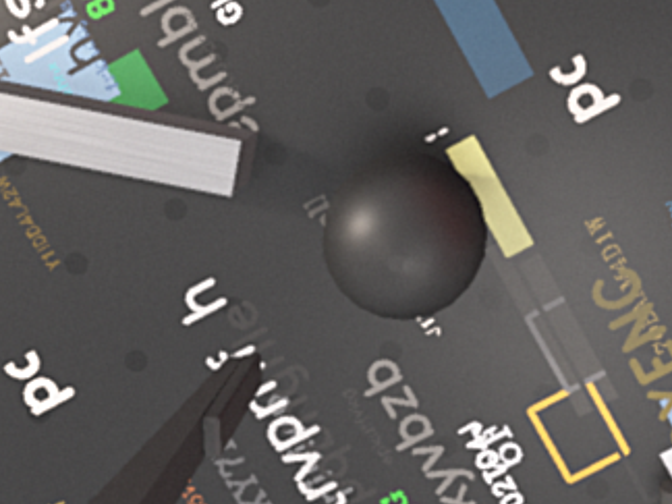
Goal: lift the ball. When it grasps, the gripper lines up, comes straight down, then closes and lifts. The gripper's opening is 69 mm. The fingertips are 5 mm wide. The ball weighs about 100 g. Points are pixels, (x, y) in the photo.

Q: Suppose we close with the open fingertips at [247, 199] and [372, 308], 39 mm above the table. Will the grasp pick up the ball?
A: No.
